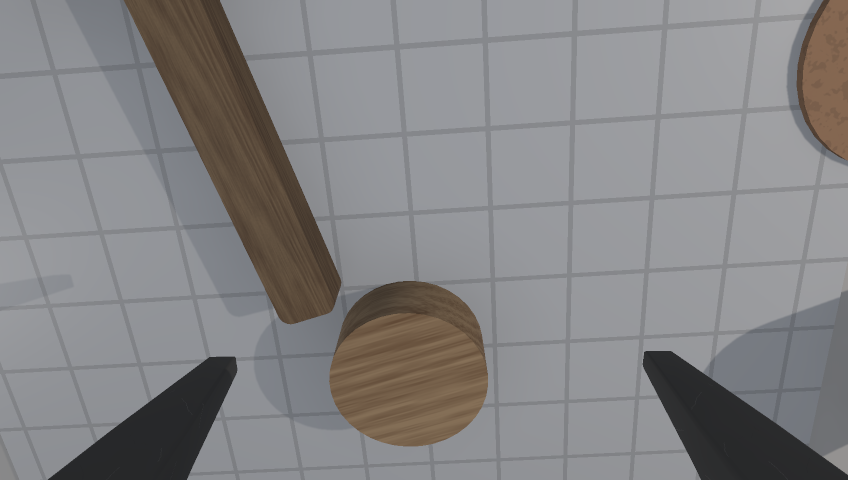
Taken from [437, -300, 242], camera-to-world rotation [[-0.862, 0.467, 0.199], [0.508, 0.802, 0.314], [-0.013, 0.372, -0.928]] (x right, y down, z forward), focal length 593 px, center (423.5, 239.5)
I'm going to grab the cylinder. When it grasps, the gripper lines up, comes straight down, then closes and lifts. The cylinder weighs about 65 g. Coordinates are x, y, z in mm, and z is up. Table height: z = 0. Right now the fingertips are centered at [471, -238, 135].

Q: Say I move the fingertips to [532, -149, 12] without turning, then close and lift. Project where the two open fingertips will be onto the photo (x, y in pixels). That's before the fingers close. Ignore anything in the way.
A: [328, 410] and [510, 408]

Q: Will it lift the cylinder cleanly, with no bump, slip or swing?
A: No
